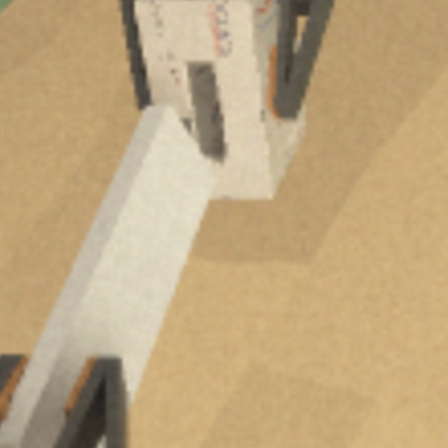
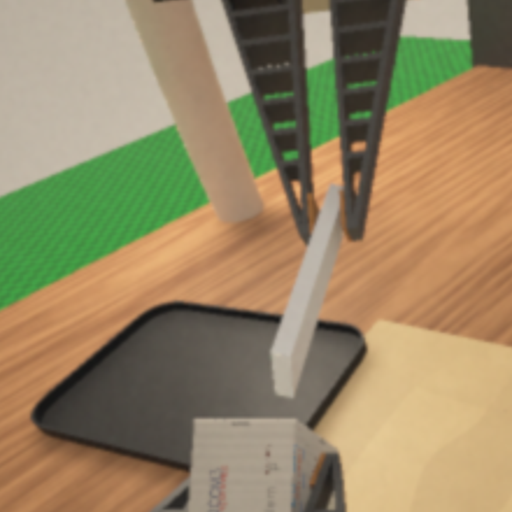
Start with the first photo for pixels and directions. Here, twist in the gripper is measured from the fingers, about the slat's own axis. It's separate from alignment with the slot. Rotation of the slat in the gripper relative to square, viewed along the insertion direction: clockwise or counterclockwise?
Counterclockwise
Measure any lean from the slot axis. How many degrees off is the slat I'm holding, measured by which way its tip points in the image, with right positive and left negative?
4°
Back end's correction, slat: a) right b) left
a
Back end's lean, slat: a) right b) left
b
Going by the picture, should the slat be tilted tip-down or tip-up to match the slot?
tip-down
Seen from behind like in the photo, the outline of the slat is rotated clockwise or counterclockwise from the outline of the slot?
counterclockwise
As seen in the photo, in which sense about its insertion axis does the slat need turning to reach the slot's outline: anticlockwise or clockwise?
clockwise
